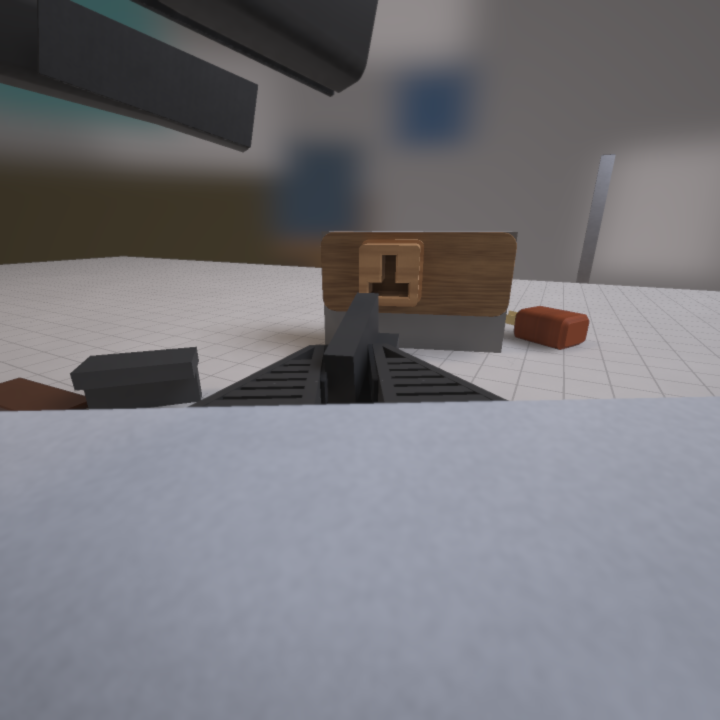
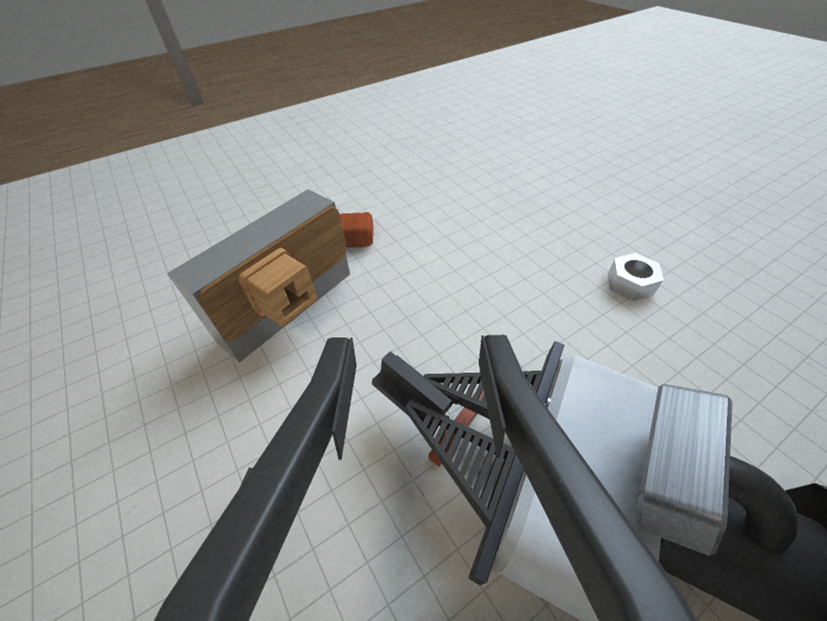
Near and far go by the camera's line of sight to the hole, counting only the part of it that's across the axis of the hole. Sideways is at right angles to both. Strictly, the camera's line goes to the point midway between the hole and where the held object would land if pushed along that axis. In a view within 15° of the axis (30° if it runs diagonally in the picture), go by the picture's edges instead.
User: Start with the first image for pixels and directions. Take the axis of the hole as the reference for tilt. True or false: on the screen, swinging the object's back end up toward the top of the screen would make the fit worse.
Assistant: False
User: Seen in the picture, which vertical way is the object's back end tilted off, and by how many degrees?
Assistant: Down, 10°
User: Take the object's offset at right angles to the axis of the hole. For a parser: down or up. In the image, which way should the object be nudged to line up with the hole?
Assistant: up
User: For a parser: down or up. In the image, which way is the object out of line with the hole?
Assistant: down
